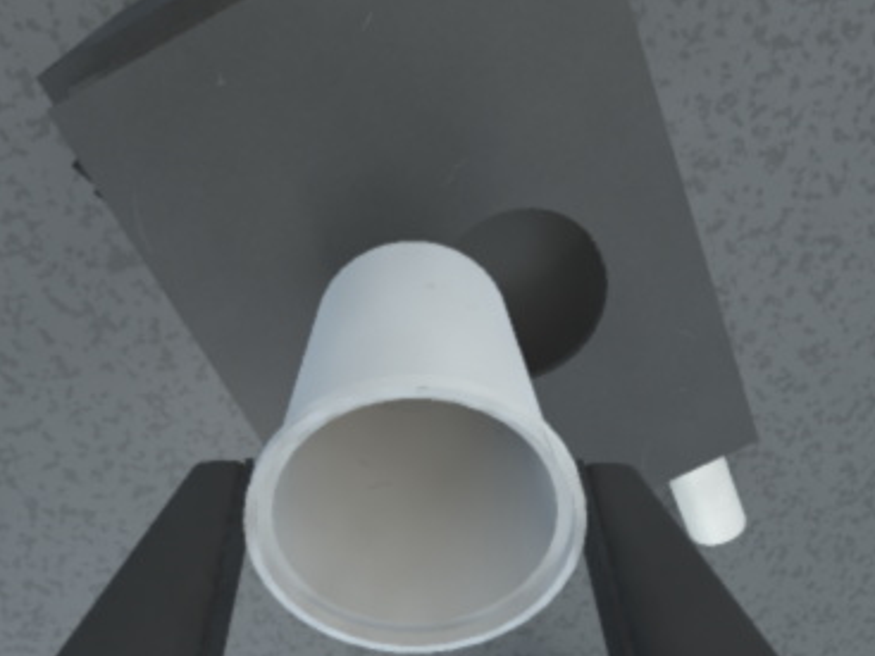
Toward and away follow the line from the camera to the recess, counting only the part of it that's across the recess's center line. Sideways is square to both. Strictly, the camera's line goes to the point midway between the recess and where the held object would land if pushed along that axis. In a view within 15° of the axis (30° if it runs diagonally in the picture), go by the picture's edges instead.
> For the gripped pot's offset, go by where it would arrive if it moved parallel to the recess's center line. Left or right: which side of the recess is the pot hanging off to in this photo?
left
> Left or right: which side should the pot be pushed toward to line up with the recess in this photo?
right
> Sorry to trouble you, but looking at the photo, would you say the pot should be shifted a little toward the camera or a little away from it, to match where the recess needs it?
away
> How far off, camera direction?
12 mm too close to the camera.
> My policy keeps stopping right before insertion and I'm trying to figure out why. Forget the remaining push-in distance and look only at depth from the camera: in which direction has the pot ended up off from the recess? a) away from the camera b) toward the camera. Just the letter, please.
b
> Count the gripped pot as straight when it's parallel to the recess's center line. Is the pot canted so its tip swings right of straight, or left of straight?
Right
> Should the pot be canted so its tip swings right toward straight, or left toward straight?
Left
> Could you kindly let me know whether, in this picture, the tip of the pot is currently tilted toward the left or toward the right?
The tip is tilted toward the right.
